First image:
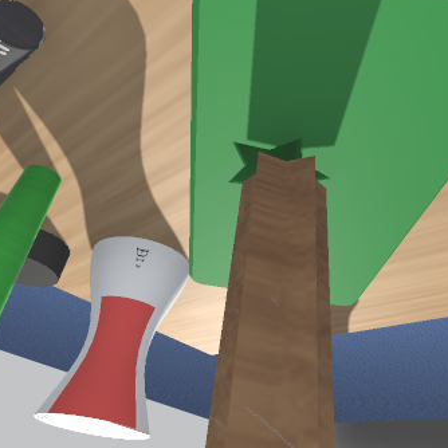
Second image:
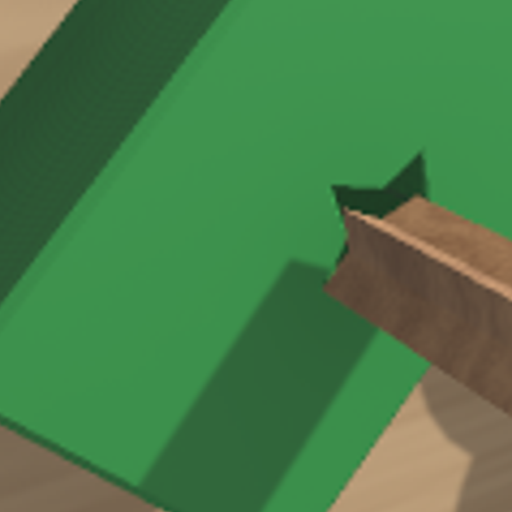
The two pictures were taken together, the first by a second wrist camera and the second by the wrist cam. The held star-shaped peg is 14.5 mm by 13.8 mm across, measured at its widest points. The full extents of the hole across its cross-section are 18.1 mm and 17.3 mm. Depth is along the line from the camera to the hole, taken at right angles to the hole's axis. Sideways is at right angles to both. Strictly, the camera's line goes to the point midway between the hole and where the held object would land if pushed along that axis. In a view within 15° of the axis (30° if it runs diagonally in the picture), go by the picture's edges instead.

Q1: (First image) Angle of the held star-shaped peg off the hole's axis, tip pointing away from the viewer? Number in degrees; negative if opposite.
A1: 0.0
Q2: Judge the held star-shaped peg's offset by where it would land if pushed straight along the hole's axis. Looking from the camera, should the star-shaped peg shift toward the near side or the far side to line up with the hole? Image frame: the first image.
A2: Far side
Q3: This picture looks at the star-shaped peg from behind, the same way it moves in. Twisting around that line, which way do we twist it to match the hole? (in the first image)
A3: Counterclockwise.
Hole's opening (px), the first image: (274, 170)
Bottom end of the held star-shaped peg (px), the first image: (284, 176)
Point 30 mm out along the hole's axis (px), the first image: (261, 355)
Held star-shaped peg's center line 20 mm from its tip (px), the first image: (278, 296)
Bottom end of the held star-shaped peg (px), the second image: (382, 257)
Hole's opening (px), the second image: (391, 234)
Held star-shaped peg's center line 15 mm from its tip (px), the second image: (453, 297)
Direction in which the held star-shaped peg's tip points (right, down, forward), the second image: [-0.54, -0.26, 0.80]
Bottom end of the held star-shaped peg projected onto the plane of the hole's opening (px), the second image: (367, 248)
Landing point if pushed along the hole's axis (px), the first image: (285, 161)
